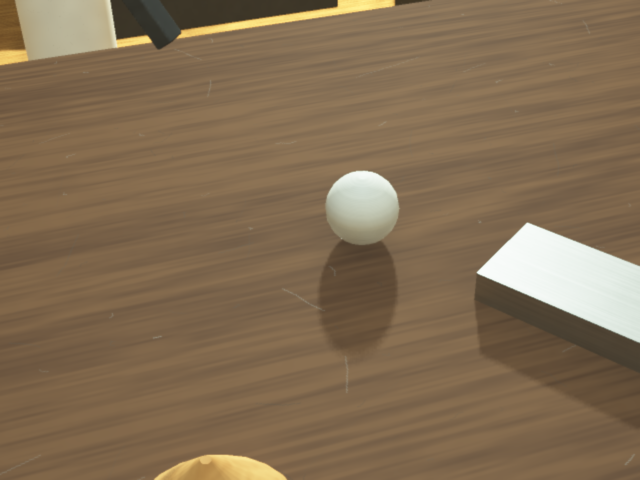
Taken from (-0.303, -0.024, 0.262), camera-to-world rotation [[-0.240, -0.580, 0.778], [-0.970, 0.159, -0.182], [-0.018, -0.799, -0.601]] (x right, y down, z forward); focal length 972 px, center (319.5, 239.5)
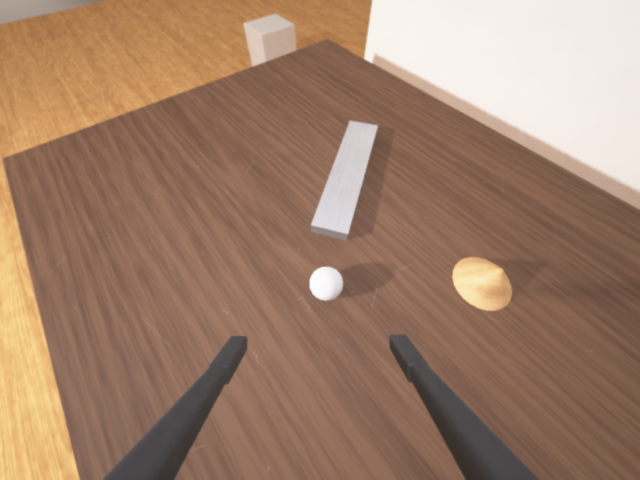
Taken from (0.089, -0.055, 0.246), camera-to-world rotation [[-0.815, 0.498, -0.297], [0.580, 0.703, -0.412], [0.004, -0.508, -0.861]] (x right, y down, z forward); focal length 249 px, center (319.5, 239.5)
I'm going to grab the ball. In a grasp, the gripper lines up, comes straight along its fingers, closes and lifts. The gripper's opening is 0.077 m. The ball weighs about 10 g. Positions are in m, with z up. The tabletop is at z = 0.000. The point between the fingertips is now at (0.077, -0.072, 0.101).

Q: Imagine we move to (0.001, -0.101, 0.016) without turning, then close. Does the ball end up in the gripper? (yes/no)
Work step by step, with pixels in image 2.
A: Open fingertips: (325, 282) and (404, 281)
Their height above the table: 0.016 m
Way in: a finger hits the ball at (325, 288).
Answer: no
